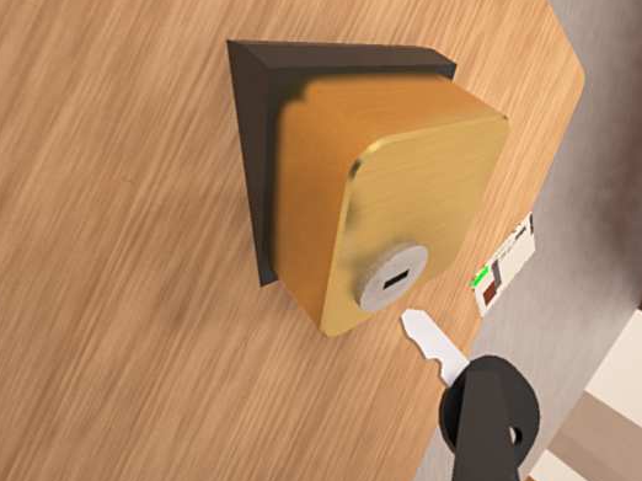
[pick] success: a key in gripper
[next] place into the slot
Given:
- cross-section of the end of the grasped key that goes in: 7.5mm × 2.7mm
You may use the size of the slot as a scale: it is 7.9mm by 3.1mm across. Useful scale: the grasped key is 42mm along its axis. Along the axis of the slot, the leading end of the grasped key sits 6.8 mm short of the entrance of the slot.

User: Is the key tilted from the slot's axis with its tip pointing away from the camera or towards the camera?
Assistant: towards
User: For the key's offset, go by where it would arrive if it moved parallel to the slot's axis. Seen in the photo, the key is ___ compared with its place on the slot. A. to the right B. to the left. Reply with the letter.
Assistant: B
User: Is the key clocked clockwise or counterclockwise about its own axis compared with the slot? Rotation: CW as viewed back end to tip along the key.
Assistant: counterclockwise
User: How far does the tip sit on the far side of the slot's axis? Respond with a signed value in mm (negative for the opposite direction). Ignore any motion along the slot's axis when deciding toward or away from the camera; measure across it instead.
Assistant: 2.5
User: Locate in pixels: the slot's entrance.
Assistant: (396, 279)
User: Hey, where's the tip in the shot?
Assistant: (403, 313)
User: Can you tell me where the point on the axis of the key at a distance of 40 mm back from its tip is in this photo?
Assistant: (518, 443)
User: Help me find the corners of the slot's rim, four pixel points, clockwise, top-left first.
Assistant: (384, 281), (409, 268), (406, 276), (382, 290)
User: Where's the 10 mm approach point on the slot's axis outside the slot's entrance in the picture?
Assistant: (422, 307)
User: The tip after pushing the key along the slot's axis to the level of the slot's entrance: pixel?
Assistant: (385, 294)
